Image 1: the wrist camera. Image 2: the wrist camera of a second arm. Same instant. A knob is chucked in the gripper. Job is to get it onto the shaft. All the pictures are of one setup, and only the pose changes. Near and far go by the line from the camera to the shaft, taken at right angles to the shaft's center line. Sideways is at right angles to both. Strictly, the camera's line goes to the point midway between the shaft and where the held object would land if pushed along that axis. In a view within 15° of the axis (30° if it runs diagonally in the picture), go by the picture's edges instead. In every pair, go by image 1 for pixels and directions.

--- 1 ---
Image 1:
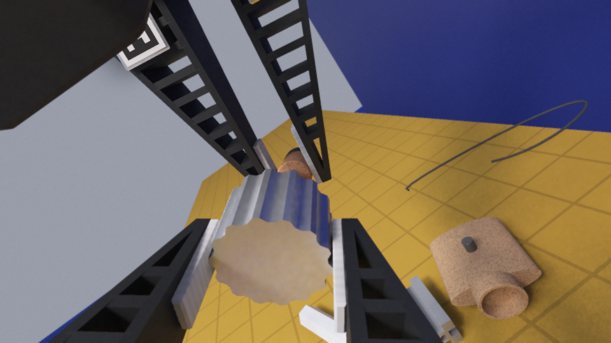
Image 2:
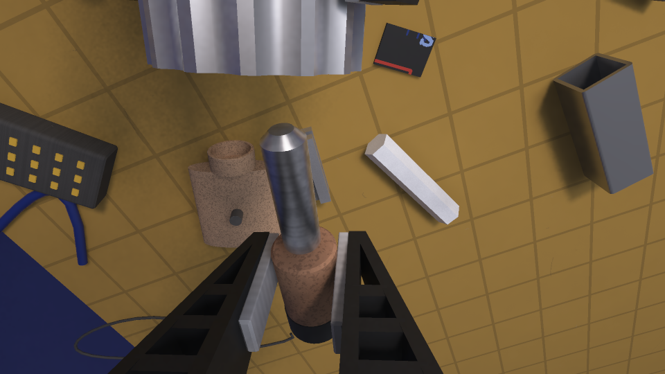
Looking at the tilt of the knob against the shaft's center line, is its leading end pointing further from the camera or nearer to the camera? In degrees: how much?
nearer, 16°
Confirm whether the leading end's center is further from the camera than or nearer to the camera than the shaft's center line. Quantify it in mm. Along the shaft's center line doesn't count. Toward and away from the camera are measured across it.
nearer, 1 mm
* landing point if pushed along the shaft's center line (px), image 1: x=285, y=198
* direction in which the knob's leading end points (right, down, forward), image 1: [0.05, -0.53, 0.84]

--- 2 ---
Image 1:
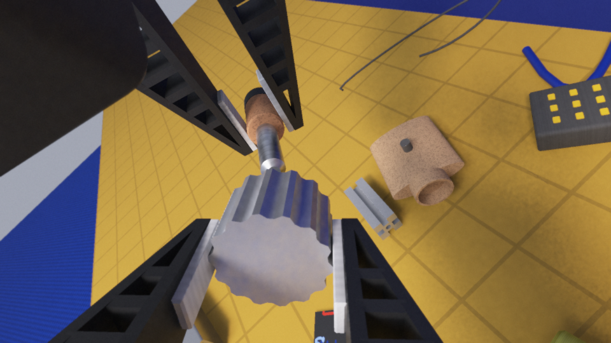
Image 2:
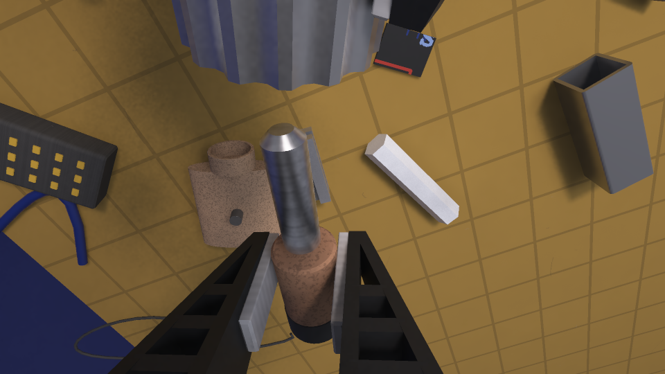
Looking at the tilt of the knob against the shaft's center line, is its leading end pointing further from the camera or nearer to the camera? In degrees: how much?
further, 6°
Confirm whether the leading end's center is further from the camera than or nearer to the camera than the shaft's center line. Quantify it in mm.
further, 5 mm
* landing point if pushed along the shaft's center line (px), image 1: x=275, y=184
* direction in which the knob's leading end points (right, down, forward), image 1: [0.06, -0.50, 0.87]

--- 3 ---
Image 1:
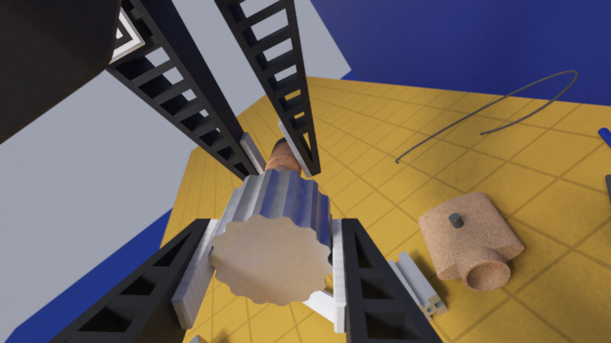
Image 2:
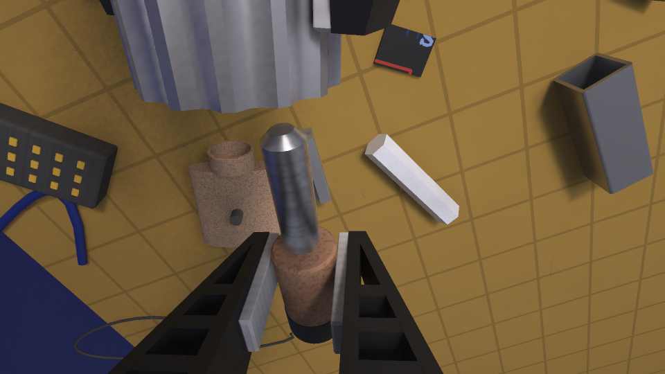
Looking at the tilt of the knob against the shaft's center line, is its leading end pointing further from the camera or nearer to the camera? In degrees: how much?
nearer, 9°
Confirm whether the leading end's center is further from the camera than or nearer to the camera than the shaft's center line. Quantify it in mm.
nearer, 3 mm
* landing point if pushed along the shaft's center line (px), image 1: x=283, y=199
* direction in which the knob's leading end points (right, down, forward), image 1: [0.06, -0.50, 0.87]

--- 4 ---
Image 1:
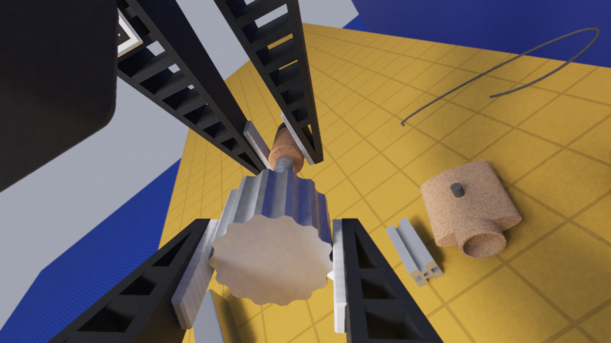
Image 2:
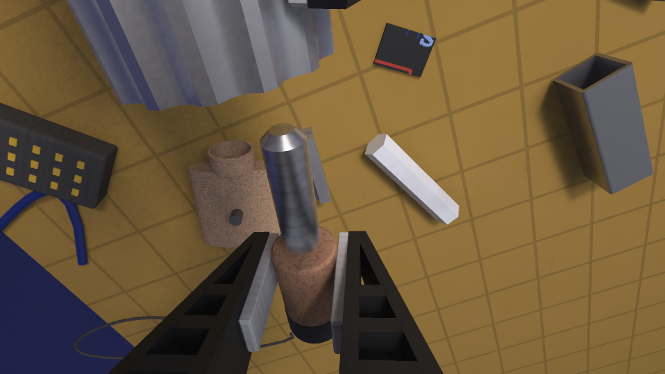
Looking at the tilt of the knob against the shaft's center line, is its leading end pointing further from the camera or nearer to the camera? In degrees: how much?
further, 1°
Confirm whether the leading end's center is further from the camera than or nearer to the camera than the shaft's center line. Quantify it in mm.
nearer, 6 mm
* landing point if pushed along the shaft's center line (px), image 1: x=282, y=188
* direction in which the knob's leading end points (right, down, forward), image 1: [0.00, -0.50, 0.87]

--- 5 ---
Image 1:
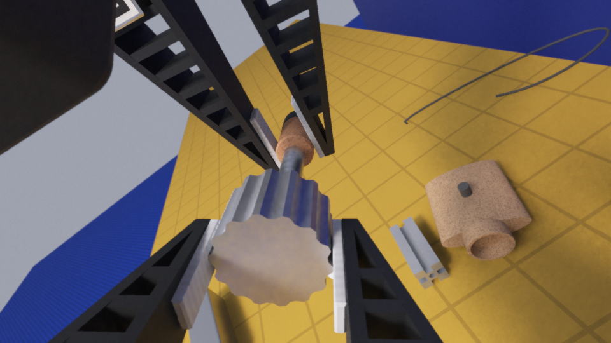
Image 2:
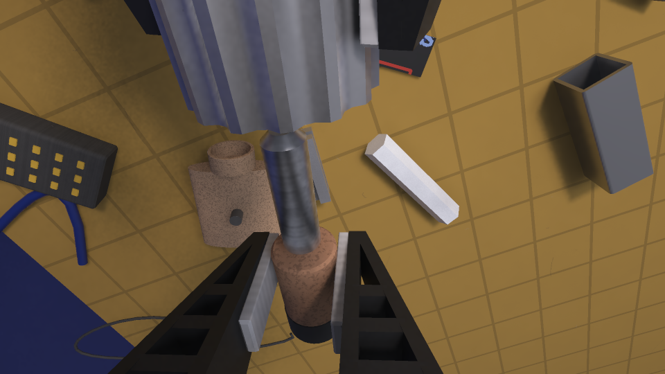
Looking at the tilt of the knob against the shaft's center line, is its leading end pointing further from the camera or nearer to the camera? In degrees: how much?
0°
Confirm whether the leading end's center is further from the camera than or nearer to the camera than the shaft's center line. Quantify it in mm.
further, 2 mm
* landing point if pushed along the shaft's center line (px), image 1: x=283, y=199
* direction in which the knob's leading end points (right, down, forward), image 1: [0.06, -0.50, 0.87]
